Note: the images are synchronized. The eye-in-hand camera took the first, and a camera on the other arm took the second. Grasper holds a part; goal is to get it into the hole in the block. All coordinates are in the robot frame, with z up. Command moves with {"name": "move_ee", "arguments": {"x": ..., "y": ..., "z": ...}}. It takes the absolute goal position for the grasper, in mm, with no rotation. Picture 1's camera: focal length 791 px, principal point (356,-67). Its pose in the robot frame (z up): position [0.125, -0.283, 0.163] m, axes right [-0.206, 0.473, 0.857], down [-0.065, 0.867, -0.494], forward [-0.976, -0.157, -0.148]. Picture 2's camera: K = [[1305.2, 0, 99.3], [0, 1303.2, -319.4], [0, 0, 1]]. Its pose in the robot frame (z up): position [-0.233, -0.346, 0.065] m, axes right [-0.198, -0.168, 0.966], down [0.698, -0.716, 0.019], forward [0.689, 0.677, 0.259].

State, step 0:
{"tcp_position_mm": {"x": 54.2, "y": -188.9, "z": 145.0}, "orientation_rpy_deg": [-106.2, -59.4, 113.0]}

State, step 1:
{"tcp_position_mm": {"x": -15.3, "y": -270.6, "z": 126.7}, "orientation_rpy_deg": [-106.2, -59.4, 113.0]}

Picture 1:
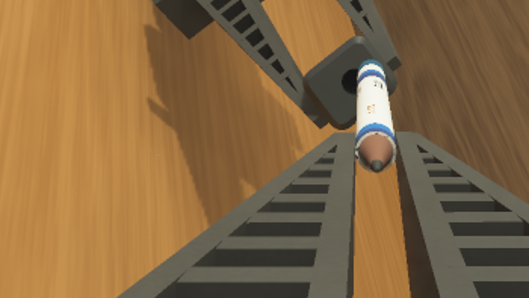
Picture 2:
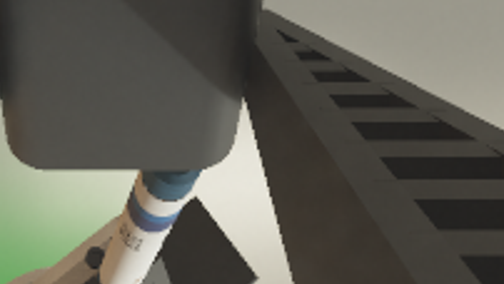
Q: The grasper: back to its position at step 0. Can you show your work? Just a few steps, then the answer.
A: Now at {"x": -15.3, "y": -270.6, "z": 126.7}
Move by {"x": 69.5, "y": 81.7, "z": 18.3}
x: -15.3 + 69.5 = 54.2
y: -270.6 + 81.7 = -188.9
z: 126.7 + 18.3 = 145.0
Final answer: {"name": "move_ee", "arguments": {"x": 54.2, "y": -188.9, "z": 145.0}}
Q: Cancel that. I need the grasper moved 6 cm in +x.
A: {"name": "move_ee", "arguments": {"x": 44.7, "y": -270.6, "z": 126.7}}
